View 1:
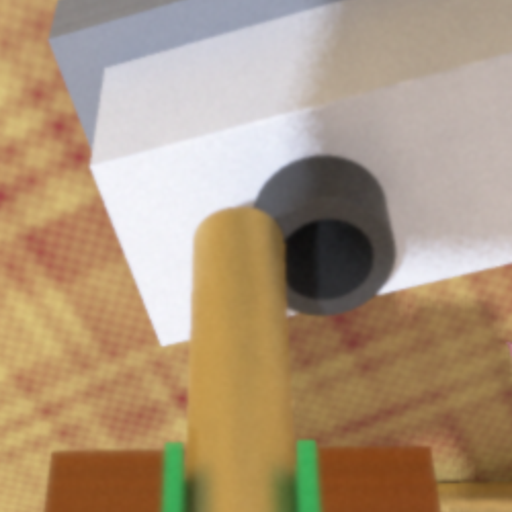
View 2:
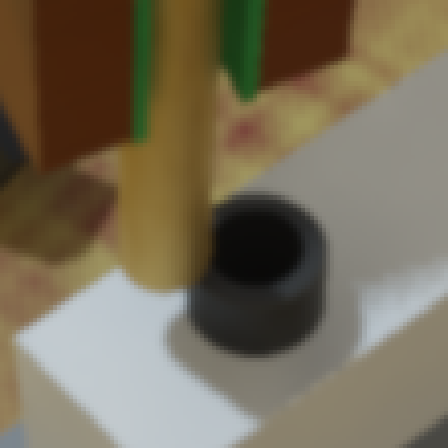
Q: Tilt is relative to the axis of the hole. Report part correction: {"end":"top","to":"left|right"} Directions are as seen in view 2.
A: {"end":"top","to":"left"}
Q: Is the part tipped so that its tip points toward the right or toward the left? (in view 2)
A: Its tip points toward the left.
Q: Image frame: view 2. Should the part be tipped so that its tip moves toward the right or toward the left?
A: Its tip should move toward the right.
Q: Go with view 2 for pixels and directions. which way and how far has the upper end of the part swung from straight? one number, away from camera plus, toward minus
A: -6°
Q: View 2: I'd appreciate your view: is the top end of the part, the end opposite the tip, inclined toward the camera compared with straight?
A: Yes
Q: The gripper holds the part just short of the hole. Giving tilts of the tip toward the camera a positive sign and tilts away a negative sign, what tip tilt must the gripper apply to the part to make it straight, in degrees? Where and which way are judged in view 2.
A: +6°
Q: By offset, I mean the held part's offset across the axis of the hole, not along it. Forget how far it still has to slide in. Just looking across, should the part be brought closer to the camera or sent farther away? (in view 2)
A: farther away
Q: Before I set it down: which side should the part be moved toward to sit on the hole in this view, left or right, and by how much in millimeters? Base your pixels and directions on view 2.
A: Right, 11 millimeters
